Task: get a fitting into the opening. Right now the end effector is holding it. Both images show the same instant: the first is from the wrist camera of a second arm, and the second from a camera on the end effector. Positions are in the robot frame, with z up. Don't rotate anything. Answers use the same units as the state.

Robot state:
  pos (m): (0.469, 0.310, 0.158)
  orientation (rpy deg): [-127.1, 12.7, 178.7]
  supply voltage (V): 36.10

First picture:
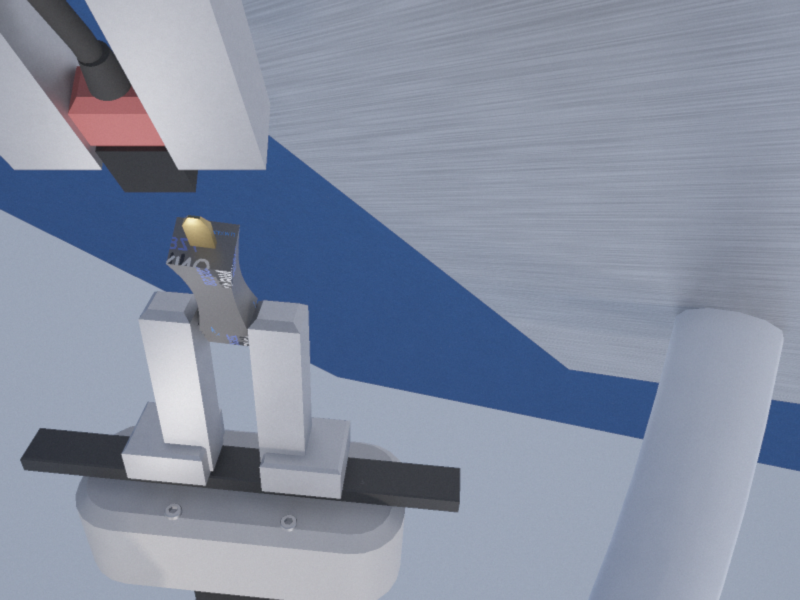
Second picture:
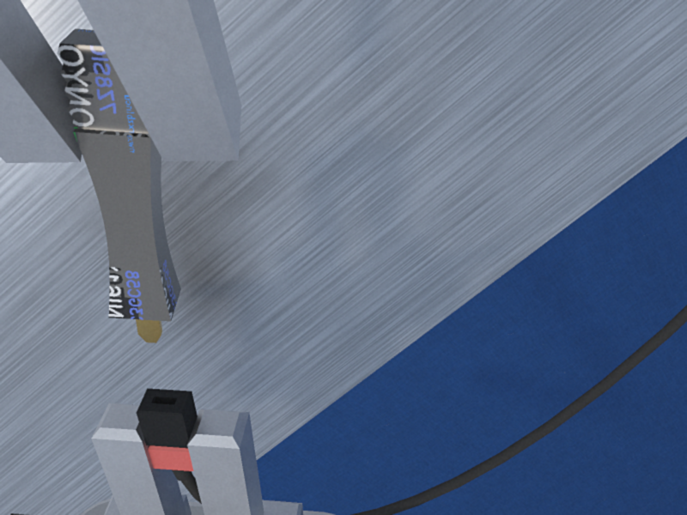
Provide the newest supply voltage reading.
36.10 V

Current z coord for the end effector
0.158 m
